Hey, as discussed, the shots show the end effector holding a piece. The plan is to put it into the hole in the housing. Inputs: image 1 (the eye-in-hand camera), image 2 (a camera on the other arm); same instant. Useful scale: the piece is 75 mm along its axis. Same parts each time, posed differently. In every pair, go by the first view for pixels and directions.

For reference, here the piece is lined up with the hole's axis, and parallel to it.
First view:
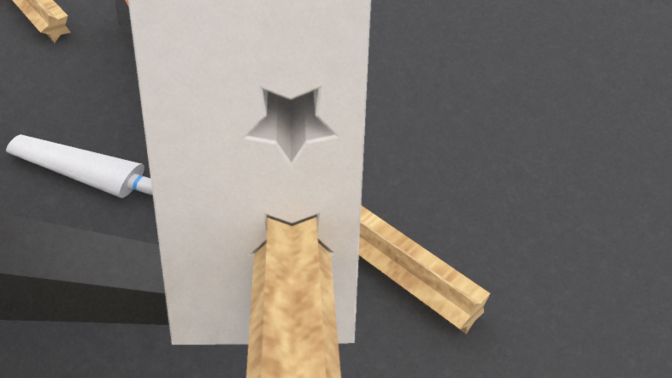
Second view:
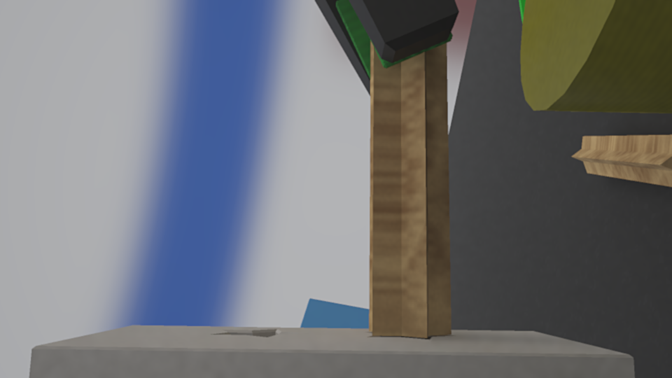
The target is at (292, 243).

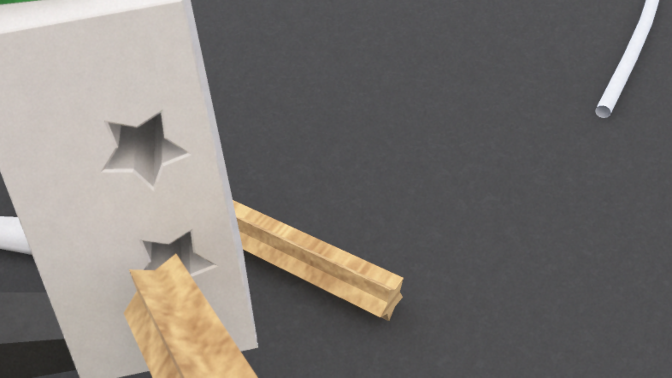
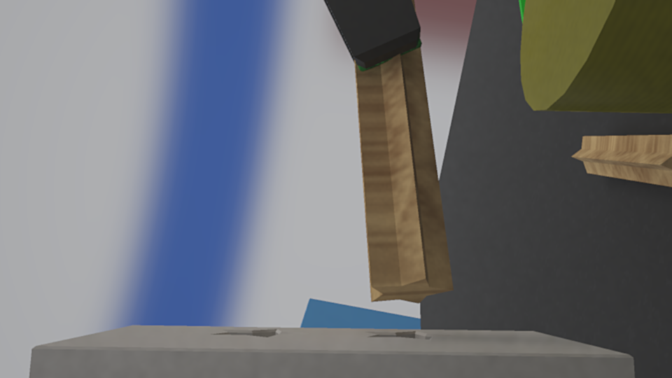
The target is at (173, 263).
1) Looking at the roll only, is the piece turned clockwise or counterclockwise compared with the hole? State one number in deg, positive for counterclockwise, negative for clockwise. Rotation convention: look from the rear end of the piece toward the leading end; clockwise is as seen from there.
-3

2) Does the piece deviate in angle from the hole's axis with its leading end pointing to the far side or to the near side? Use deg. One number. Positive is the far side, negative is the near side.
+7

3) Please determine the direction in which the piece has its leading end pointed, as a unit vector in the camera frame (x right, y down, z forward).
[-0.43, -0.33, 0.84]

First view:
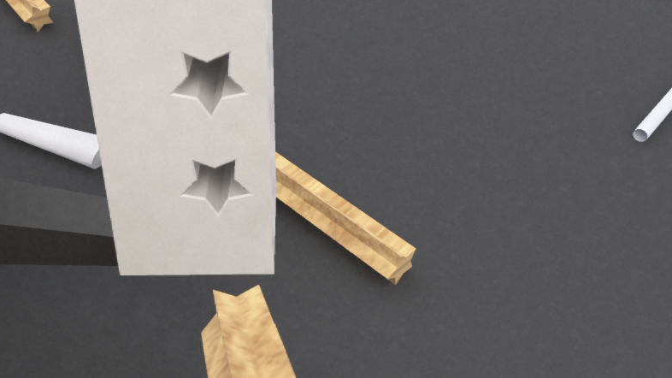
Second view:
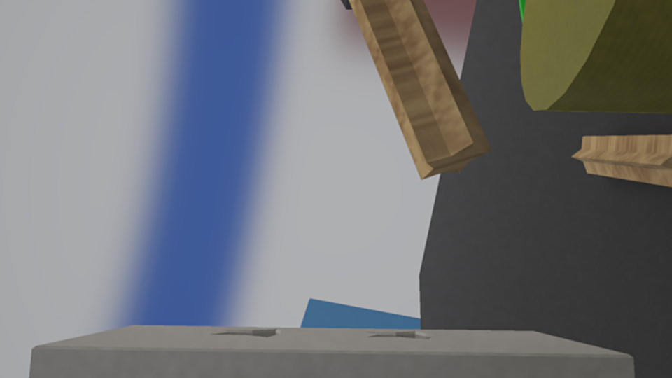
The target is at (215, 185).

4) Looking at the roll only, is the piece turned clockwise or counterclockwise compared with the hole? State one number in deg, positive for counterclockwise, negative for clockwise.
0

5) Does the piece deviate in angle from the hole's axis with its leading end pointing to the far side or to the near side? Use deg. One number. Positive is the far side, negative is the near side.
+20

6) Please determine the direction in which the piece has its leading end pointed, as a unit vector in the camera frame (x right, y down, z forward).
[-0.18, -0.19, 0.97]

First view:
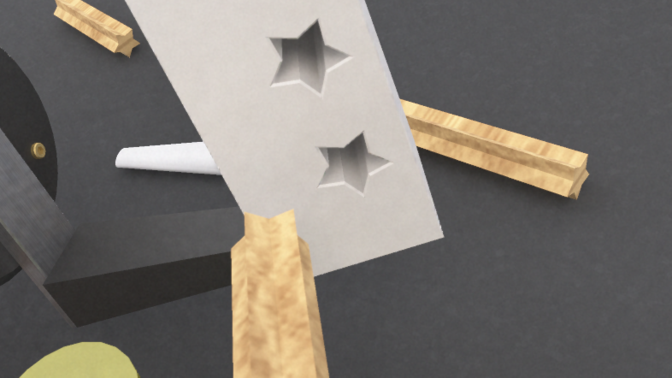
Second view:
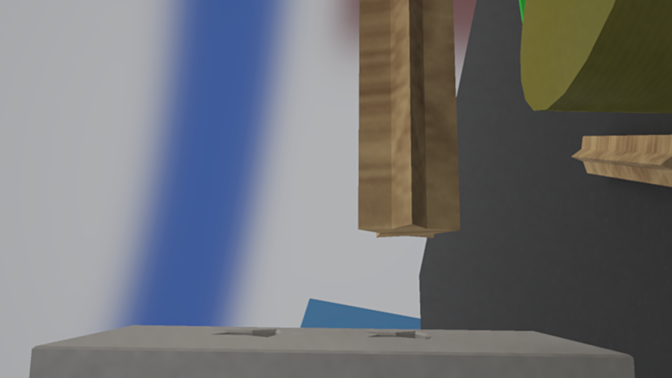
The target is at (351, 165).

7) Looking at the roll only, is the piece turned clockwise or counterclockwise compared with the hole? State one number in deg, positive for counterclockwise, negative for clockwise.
-21

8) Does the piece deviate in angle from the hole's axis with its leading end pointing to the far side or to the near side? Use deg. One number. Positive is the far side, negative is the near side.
+1

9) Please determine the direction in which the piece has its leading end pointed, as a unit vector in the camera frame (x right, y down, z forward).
[-0.08, -0.54, 0.84]
